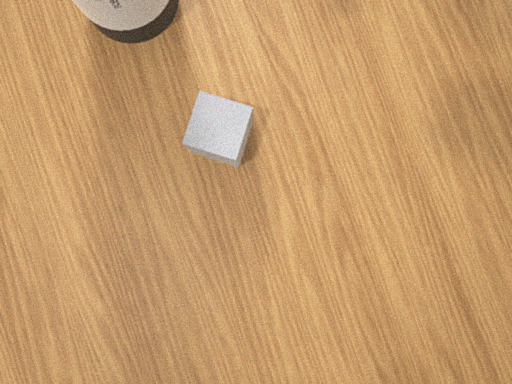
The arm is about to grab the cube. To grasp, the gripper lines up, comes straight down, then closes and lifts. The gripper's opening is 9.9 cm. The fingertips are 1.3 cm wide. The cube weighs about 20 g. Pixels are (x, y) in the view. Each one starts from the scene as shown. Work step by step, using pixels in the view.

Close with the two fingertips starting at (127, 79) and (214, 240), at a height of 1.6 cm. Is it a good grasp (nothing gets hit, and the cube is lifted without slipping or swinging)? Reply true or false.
Way in: clear.
Between the pads: nothing. They close 0.4 cm to the side of it.
Answer: false

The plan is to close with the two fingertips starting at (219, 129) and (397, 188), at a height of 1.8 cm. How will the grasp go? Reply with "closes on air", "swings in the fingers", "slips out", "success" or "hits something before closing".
Way in: a finger hits the cube at (211, 138).
Answer: hits something before closing
